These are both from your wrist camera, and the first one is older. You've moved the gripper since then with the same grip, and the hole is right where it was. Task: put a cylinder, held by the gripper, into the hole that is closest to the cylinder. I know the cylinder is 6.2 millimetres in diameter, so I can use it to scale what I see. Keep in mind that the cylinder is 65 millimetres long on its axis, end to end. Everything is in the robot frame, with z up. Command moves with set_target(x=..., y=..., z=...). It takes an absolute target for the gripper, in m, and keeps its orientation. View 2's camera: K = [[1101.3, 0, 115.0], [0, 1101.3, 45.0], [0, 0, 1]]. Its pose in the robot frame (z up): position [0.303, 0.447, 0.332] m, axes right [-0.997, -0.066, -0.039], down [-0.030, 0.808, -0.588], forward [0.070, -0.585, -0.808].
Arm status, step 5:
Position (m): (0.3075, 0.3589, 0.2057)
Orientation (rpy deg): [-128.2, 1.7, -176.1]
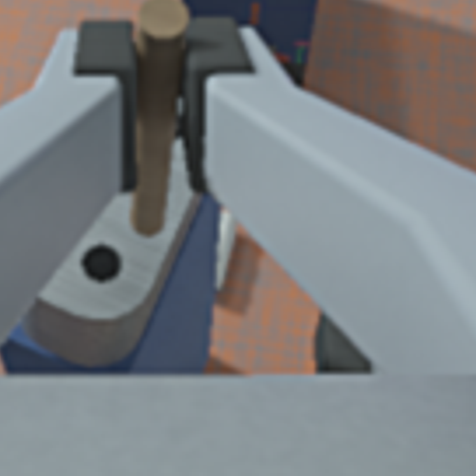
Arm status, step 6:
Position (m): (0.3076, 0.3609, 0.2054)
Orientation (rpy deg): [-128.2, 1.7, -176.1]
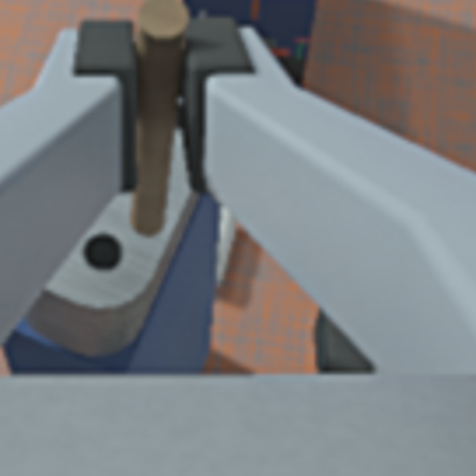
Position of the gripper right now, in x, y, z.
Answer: (0.3076, 0.3609, 0.2054)

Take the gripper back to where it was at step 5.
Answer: set_target(x=0.3075, y=0.3589, z=0.2057)

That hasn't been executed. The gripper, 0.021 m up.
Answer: set_target(x=0.3076, y=0.3609, z=0.2264)

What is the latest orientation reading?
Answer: [-128.2, 1.7, -176.1]
